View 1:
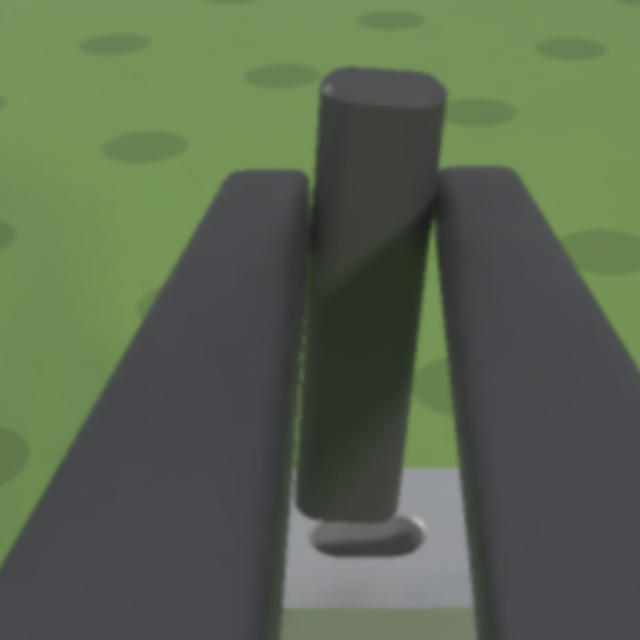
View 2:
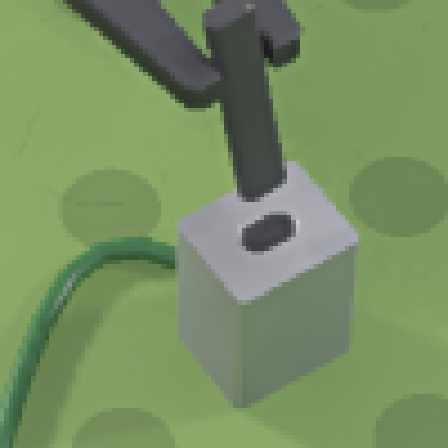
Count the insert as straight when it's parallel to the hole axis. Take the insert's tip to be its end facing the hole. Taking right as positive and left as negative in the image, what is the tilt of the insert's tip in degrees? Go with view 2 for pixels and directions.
9°
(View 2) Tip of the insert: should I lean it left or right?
Left.
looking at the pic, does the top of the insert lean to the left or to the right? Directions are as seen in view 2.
left
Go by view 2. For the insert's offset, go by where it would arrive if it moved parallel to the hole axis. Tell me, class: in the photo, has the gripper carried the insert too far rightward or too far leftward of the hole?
It has carried it too far leftward.
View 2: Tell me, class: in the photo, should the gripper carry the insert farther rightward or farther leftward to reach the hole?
It should carry it farther rightward.
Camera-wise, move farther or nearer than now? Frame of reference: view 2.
Nearer
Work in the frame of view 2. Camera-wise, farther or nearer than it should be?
Farther
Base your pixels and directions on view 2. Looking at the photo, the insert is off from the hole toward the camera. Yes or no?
No
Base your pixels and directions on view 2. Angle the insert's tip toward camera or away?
away
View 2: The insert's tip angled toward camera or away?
toward
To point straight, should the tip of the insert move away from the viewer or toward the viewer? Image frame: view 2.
away
